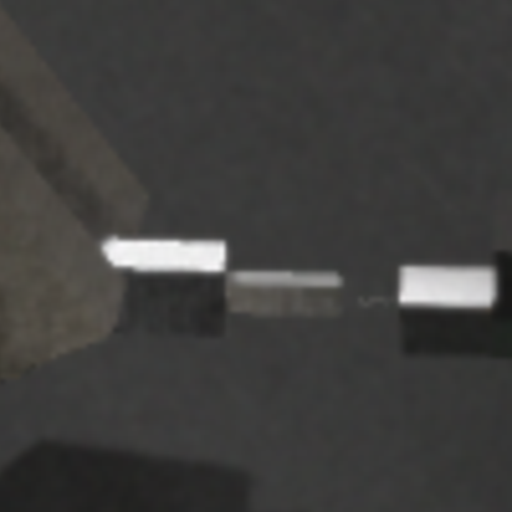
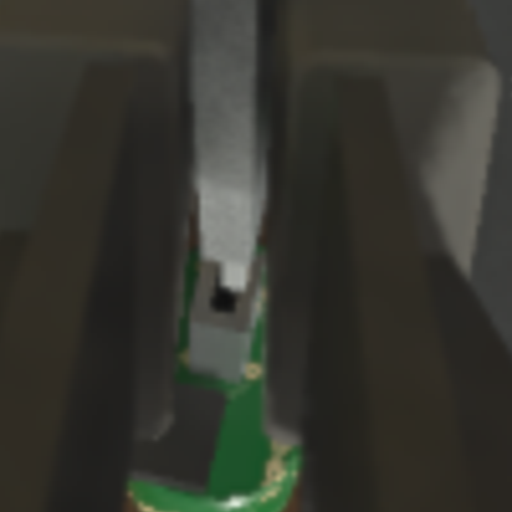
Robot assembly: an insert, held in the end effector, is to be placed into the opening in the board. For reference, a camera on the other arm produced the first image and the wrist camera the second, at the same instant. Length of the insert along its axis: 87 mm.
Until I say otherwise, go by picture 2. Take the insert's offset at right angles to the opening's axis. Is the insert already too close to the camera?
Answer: Yes
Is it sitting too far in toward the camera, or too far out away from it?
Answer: Too far in toward the camera
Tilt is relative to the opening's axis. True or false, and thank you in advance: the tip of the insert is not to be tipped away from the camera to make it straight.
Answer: True
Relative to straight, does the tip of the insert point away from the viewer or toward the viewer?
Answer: away
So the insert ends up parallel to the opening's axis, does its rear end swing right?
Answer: yes
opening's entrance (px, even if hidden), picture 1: [402, 310]
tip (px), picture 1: [339, 295]
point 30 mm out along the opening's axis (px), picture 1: [143, 303]
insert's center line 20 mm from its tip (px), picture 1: [165, 289]
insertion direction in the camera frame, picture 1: [1.00, 0.02, 0.08]
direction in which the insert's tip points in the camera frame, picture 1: [0.99, 0.02, 0.12]
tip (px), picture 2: [239, 265]
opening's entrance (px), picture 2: [226, 287]
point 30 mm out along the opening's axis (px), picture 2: [235, 130]
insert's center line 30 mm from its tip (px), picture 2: [239, 102]
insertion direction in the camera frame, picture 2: [-0.04, 0.56, 0.83]
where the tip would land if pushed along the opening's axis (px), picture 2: [237, 297]
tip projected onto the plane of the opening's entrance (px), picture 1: [402, 297]
